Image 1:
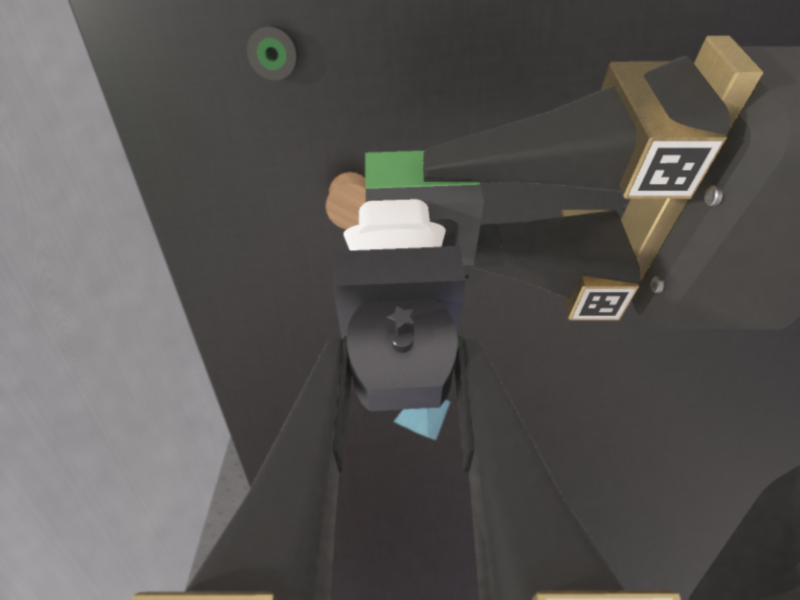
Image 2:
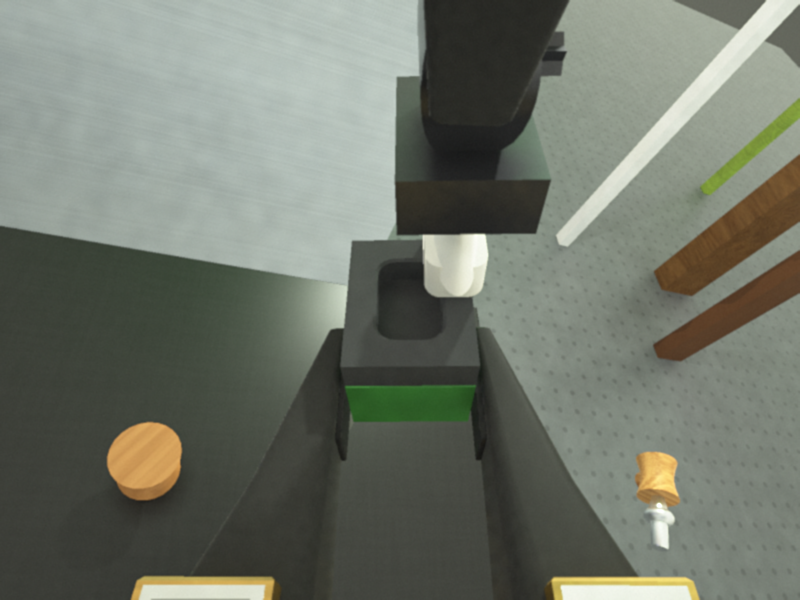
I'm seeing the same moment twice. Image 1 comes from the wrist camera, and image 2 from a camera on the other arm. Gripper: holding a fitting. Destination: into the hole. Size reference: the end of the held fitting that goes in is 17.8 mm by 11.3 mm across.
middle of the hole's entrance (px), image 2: (409, 296)
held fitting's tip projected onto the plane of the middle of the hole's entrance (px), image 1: (393, 215)
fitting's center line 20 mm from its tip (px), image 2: (458, 185)
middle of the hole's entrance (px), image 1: (423, 238)
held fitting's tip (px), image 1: (393, 216)
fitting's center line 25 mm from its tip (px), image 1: (398, 288)
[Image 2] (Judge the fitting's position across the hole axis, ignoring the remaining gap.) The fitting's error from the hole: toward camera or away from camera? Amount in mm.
Away from camera, 8.7 mm.
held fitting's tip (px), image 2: (451, 264)
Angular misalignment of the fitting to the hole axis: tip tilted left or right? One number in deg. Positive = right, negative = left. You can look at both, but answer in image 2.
0
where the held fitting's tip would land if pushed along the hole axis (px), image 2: (451, 264)
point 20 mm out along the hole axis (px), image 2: (408, 220)
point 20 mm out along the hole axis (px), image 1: (429, 293)
